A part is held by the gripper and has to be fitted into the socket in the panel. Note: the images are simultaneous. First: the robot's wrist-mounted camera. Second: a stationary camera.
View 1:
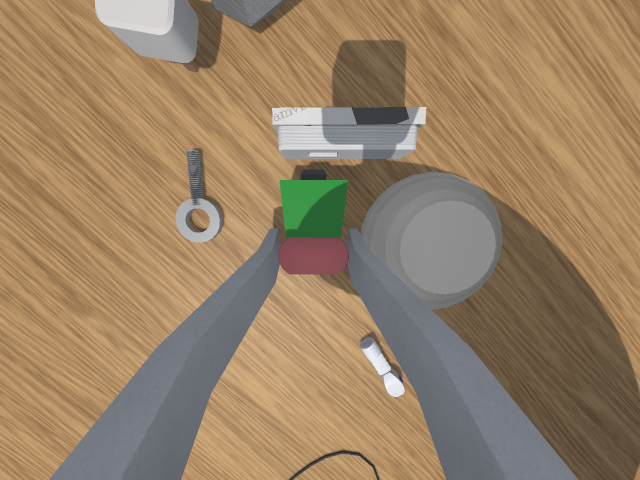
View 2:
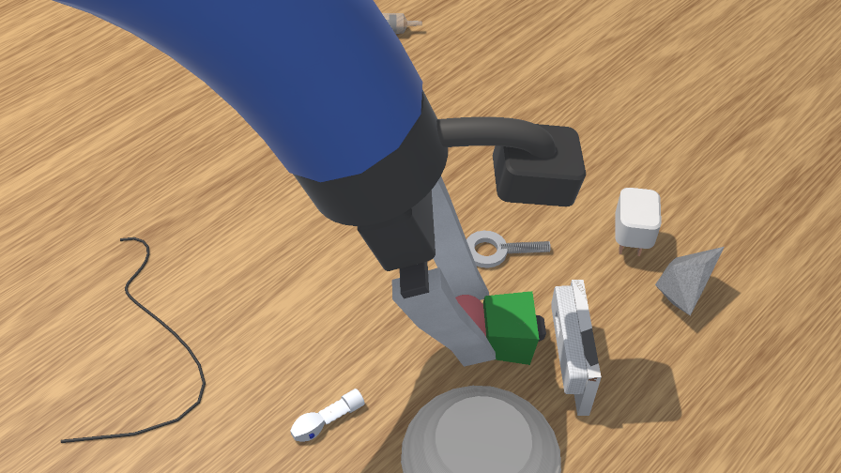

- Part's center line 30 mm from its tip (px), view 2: (496, 327)
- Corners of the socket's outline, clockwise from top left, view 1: (308, 152), (338, 152), (337, 156), (308, 156)
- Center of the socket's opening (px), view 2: (557, 323)
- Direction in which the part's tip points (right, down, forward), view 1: [0.00, -1.00, -0.06]
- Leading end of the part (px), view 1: (313, 170)
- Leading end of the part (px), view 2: (544, 328)
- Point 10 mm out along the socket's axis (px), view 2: (541, 323)
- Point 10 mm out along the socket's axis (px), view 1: (322, 174)
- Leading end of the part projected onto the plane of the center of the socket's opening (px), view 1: (313, 160)
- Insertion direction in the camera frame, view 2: [1.00, -0.02, 0.04]
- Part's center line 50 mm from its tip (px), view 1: (313, 256)
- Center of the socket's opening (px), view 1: (323, 154)
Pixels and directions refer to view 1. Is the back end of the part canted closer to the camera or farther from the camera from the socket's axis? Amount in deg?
Closer, 5 degrees
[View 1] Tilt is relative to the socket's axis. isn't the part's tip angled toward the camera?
no
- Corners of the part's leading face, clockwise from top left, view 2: (544, 317), (546, 333), (544, 338), (542, 323)
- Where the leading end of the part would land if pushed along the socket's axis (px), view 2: (553, 328)
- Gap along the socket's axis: 6 mm
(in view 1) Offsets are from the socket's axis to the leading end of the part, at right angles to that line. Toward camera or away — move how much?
13 mm toward the camera.
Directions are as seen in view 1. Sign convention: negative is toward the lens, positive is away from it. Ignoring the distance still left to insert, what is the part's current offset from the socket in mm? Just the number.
13
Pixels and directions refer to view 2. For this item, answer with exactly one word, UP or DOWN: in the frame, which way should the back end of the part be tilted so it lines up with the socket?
DOWN
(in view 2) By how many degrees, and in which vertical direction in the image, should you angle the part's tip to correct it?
3° up
